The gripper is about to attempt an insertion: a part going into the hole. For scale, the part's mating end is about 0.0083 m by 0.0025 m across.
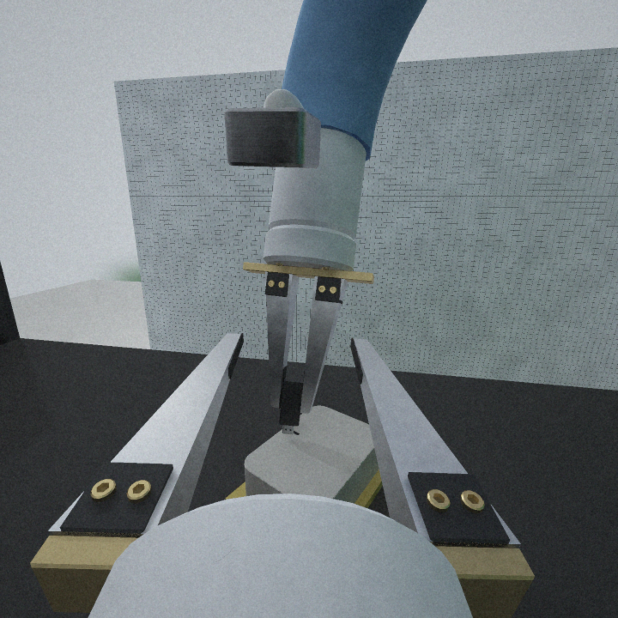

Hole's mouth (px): [294, 432]
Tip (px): [287, 433]
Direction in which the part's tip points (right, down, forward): [-0.12, 0.99, 0.00]
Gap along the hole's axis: 4 mm
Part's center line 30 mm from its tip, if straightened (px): [287, 398]
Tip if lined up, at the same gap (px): [294, 428]
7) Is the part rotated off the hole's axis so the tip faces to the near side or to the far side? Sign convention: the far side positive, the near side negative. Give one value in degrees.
-16
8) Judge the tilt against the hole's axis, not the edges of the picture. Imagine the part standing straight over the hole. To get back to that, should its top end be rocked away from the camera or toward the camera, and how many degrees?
Toward the camera, 16 degrees.
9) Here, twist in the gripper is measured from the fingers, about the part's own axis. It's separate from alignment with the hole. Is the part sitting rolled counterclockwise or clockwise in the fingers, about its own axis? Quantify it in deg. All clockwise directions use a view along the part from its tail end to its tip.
Hard to tell from this view: somewhere between 2 degrees clockwise and 32 degrees counterclockwise. A closer look or another angle would help.
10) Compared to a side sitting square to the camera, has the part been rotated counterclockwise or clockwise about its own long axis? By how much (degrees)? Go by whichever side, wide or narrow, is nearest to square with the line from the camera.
Can't tell exactly from this view: somewhere between 25 degrees clockwise and 9 degrees counterclockwise. A closer look or another angle would help.
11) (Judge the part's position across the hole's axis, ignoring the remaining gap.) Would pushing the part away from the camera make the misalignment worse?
No
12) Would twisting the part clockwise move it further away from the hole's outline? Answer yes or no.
No
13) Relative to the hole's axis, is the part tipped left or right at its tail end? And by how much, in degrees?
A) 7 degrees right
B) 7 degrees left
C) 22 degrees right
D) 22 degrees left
A
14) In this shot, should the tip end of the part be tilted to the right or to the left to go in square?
It should be tilted to the right.
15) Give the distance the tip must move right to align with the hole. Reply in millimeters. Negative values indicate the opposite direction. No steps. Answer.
5
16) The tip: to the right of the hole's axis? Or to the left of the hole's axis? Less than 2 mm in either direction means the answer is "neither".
Left
